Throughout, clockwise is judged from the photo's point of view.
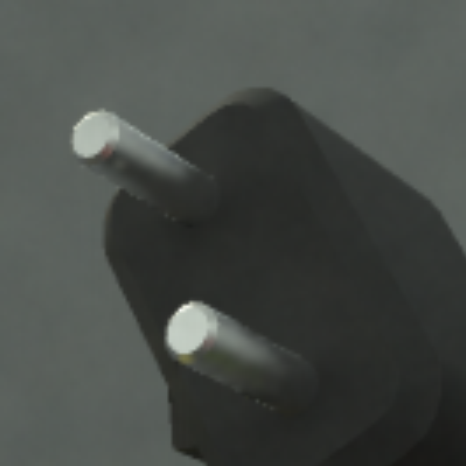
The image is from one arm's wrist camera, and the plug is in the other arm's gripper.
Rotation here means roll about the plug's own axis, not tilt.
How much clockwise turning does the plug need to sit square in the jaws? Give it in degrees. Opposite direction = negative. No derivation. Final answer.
+28
